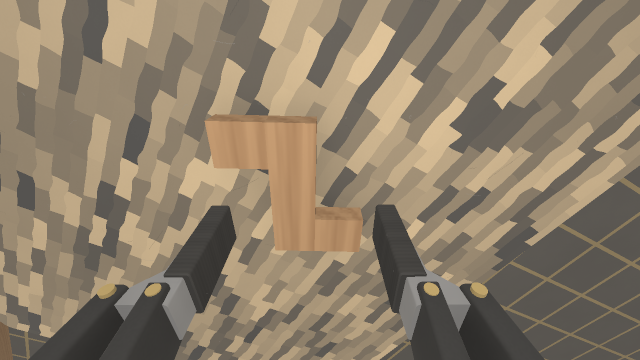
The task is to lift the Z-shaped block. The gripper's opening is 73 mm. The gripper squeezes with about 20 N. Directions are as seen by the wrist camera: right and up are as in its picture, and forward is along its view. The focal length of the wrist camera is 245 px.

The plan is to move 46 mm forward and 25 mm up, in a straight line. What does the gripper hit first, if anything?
The table
